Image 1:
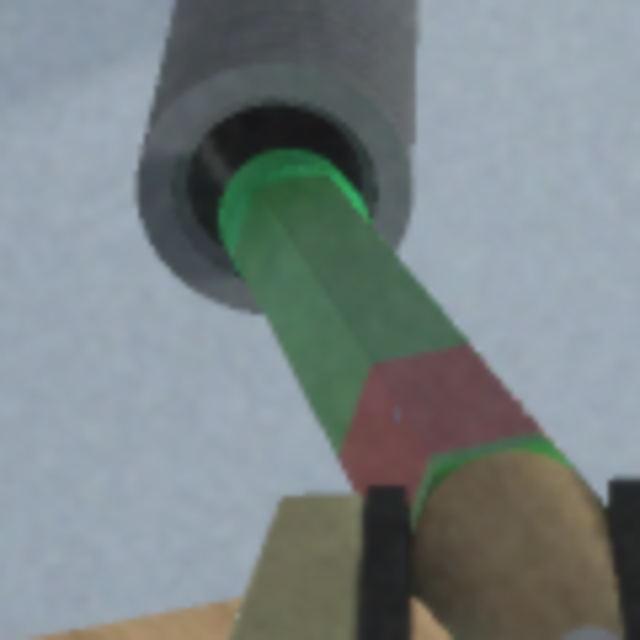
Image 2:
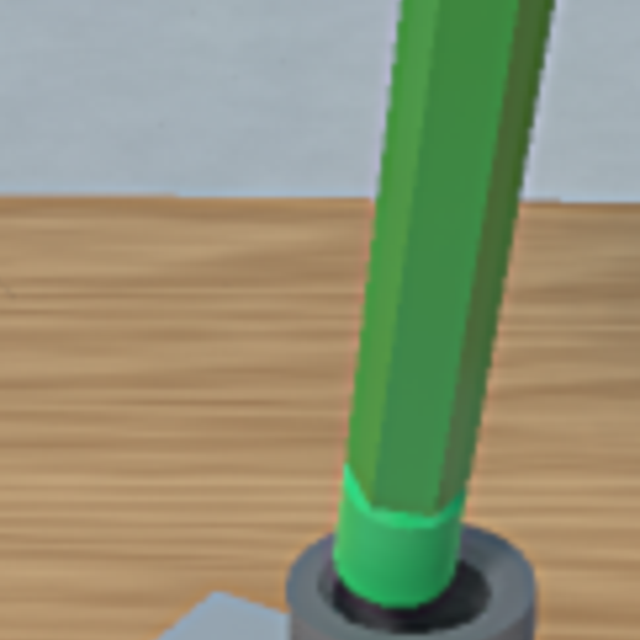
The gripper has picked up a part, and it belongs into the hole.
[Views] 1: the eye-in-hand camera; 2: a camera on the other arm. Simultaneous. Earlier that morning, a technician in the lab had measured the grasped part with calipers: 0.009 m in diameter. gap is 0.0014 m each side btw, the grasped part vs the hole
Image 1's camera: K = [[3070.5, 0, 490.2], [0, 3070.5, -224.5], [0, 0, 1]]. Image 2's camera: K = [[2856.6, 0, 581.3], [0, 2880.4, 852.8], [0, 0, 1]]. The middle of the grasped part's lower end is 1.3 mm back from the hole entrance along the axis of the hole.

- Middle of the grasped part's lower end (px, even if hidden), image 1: (285, 214)
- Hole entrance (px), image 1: (274, 191)
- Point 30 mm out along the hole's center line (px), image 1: (246, 422)
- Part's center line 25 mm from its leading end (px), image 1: (328, 278)
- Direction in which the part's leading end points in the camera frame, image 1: [-0.17, -0.01, 0.99]
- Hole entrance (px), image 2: (411, 582)
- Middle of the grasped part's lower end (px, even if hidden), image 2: (393, 566)
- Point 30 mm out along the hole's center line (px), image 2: (404, 204)
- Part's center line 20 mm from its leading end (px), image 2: (421, 380)
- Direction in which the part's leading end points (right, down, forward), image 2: [-0.15, 0.54, 0.83]
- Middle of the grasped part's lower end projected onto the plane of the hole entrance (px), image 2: (393, 581)
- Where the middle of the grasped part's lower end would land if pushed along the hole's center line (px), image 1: (286, 205)

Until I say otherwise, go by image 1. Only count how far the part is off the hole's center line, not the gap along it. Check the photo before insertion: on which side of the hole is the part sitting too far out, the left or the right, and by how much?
The right, 1 mm

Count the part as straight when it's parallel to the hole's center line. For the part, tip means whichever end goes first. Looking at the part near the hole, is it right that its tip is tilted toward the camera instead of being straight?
No

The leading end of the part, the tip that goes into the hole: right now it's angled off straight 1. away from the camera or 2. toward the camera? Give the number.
1

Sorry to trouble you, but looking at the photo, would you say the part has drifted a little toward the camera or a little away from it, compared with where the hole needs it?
away

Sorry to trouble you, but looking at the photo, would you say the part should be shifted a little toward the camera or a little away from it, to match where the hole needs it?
toward

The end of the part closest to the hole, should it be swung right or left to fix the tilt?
It should be swung right.

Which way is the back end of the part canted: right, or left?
It's canted right.

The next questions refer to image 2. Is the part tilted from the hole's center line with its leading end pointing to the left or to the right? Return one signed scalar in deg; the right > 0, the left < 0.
-6

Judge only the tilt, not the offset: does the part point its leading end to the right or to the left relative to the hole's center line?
Left
